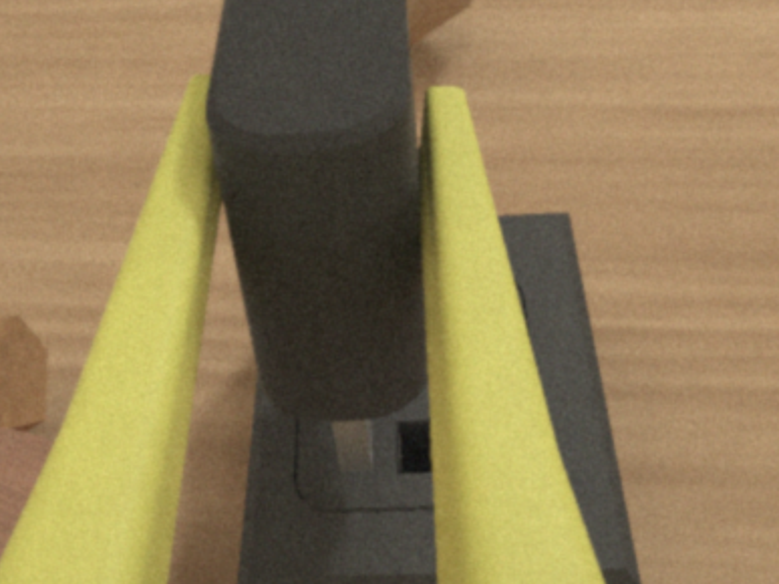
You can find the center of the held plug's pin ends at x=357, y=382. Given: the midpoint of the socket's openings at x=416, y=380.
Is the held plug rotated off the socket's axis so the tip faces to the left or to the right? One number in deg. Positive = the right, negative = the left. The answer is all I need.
1

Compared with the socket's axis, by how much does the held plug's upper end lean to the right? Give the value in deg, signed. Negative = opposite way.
-1

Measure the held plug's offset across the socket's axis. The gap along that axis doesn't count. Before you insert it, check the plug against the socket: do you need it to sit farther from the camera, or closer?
Farther

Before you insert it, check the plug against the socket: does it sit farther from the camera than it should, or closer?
Closer

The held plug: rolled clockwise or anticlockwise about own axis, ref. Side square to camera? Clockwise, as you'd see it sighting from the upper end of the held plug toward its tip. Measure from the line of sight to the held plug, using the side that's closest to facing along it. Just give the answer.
clockwise

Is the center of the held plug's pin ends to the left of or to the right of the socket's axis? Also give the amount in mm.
left, 8.1 mm

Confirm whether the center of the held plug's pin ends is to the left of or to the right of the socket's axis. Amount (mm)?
left, 8.1 mm

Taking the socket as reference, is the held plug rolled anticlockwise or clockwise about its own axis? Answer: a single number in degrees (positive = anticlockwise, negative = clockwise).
0

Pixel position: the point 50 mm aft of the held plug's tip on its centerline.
x=317, y=88

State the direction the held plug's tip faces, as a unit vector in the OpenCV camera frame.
[0.10, 0.81, 0.57]

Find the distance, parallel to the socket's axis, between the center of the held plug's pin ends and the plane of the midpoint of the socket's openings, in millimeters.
5.4 mm

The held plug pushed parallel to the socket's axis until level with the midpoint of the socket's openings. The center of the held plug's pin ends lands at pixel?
x=360, y=408
